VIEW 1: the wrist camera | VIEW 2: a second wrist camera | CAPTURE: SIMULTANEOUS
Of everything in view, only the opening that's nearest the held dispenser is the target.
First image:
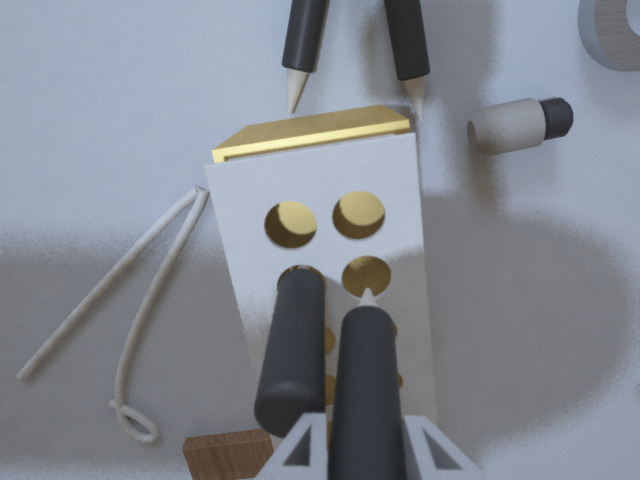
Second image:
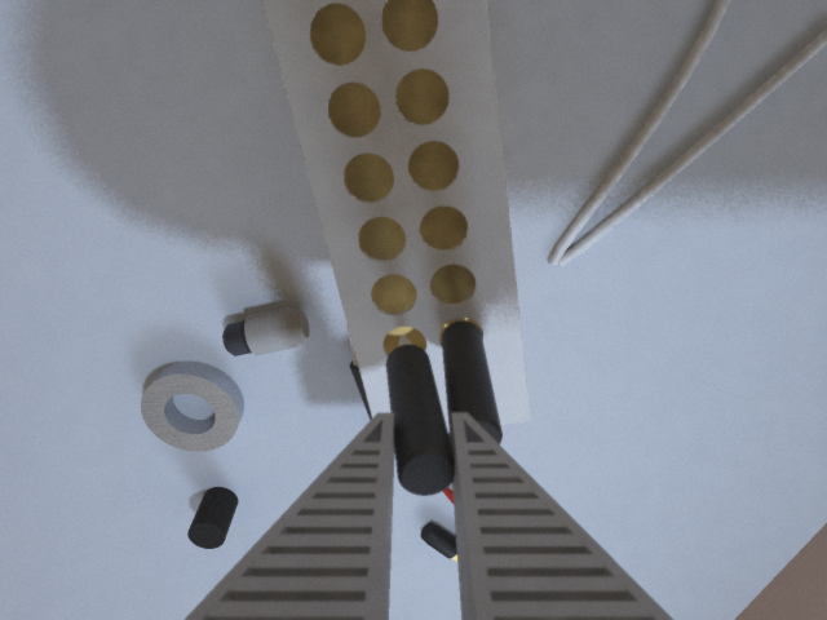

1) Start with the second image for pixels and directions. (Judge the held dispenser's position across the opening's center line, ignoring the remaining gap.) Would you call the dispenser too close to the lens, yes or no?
Yes
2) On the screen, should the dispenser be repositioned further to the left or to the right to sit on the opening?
It should be repositioned further to the right.
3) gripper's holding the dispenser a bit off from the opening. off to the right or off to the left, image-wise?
to the left
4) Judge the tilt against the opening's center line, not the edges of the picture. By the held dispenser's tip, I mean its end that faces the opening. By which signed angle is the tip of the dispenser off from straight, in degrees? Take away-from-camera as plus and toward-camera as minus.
+4°
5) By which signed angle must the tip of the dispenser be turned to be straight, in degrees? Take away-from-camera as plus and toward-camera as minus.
-4°
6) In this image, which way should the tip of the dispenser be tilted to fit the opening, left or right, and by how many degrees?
Right, 5 degrees
